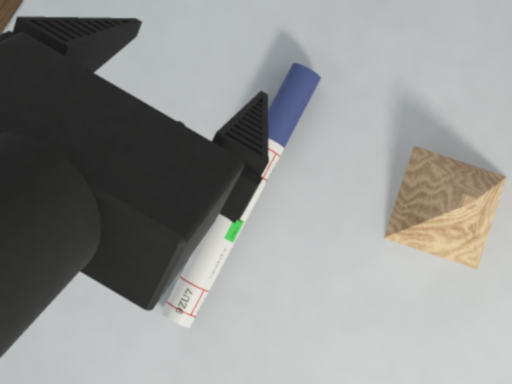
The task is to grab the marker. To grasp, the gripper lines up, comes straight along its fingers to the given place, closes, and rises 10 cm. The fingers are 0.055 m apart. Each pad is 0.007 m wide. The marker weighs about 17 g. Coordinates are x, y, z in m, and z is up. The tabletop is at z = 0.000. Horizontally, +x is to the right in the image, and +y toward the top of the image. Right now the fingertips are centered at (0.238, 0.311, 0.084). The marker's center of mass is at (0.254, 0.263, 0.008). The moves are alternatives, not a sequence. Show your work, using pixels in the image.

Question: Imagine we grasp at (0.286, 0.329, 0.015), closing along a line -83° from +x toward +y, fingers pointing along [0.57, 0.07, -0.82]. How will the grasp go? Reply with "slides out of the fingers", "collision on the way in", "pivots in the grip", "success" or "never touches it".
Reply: Open fingertips: (300, 4) and (314, 114)
Their height above the table: 0.015 m
Way in: clear.
The fingers overlap it by 0.004 m from their tips.
They meet a corner or a slope.
That's too steep for friction to hold.
Answer: slides out of the fingers

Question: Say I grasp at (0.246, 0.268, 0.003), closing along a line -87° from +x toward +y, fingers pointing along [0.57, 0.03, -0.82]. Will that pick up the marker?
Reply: Open fingertips: (223, 130) and (229, 238)
Their height above the table: 0.003 m
Way in: a finger hits the marker at (203, 246).
Answer: No.

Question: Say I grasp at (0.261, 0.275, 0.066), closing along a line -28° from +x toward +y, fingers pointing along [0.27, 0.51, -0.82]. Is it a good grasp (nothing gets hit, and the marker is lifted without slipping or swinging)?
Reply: Open fingertips: (199, 127) and (314, 188)
Their height above the table: 0.066 m
Way in: clear.
Between the pads: nothing. They close 0.058 m short of it.
Answer: No

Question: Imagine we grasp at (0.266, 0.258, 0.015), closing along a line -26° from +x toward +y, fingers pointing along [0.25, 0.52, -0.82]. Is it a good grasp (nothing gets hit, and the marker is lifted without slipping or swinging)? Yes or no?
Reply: Open fingertips: (217, 178) and (318, 227)
Their height above the table: 0.015 m
Way in: clear.
The fingers overlap it by 0.003 m from their tips.
They meet a corner or a slope.
That's too steep for friction to hold.
Answer: No
